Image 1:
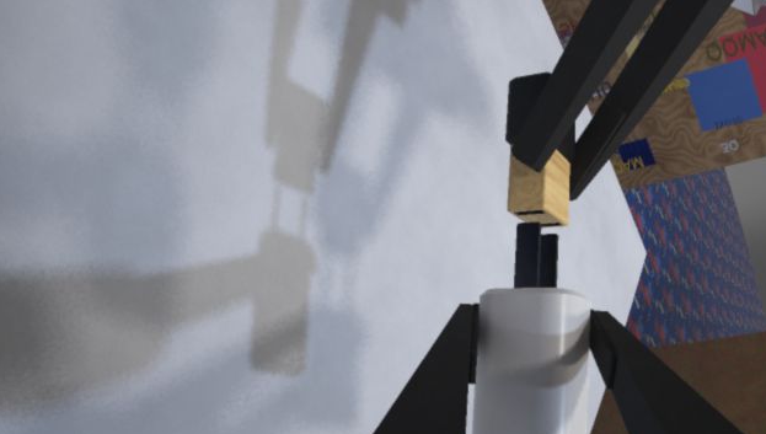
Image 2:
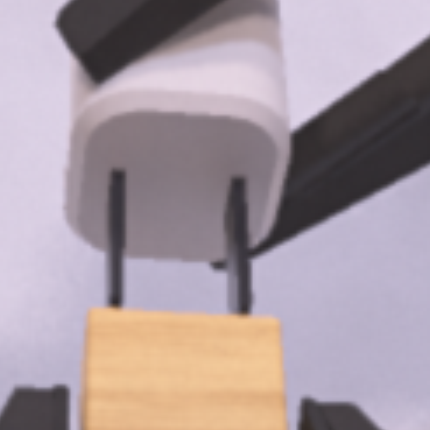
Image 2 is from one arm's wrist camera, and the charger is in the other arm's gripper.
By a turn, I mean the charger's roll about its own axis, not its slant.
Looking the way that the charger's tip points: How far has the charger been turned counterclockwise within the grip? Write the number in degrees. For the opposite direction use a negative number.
29

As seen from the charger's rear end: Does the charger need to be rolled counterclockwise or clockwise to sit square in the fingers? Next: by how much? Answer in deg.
Clockwise, 29°

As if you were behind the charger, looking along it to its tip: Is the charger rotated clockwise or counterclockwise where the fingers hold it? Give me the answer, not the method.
Counterclockwise

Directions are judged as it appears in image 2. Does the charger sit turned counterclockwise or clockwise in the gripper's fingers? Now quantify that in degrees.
Clockwise, 29°
